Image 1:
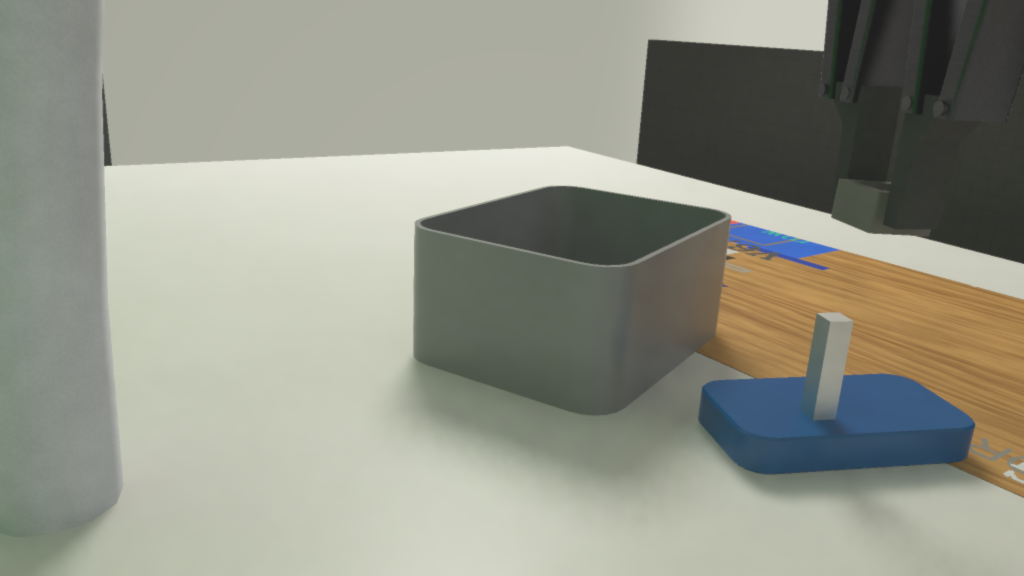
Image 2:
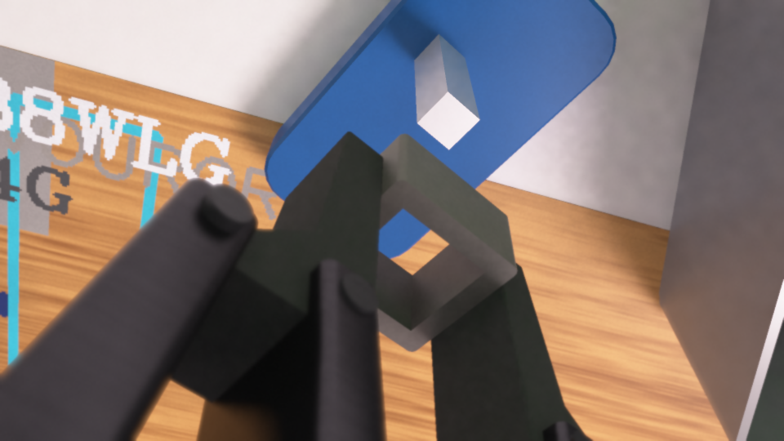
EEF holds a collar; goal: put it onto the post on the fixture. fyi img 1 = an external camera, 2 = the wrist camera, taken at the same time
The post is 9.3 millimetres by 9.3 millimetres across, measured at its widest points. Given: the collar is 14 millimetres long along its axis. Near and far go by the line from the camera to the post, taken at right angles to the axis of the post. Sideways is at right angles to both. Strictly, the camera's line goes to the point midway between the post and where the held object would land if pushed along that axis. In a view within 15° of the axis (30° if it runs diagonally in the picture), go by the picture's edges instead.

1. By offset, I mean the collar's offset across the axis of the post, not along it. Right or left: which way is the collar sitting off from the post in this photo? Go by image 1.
right
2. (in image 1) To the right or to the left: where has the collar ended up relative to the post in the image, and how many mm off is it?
To the right, 8.8 mm
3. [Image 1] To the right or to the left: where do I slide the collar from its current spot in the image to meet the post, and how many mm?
To the left, 8.8 mm
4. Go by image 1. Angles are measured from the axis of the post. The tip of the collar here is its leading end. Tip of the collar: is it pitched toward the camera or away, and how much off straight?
Toward, 2°
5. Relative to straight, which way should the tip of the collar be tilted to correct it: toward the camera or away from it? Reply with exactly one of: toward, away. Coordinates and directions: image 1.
away
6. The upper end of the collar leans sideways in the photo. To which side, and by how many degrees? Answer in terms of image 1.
Right, 2°
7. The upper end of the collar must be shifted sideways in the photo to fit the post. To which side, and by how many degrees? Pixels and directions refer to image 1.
Left, 2°
